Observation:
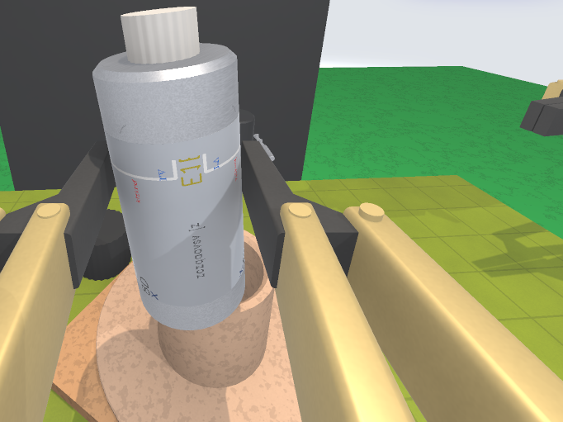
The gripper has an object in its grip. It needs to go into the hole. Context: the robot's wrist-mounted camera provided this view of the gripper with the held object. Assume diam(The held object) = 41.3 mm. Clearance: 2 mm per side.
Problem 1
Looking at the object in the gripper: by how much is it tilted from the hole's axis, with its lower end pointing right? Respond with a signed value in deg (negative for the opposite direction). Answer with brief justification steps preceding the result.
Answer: Lower end at (192, 283)
50 mm back along its center line: (179, 175)
If it were straight, that would be at (194, 173)
The difference has a component of 15.0 px left
At about 2.96 px/mm, that's 15.0 / 2.96 = 5.1 mm
Its top leans asin(5.1 / 50) = 6° that way, so its lower end points right
So: 6
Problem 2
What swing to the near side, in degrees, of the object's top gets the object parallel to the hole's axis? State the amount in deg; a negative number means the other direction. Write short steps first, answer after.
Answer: If it were straight, the object would be seen about 42° from end-on
It's seen about 41° from end-on
Its top leans 42 - 41 = 1° to the near side, so its lower end points to the far side
So: -1
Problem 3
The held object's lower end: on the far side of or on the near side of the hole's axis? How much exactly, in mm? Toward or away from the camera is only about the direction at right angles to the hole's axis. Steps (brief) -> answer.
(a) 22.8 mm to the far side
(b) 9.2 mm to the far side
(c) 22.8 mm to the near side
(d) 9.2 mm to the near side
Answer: Lower end at (192, 283), hole at (214, 260)
Gap along the axis ≈ 9.8 mm
Pushed straight in, it lands at (192, 301)
Its miss has a component of 41.8 px to the near side
Scale that way ≈ 1.83 px/mm
Offset = 41.8 / 1.83 = 22.8 mm
So: c
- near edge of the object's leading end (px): (189, 328)
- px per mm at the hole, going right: 2.1
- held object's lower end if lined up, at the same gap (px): (215, 244)
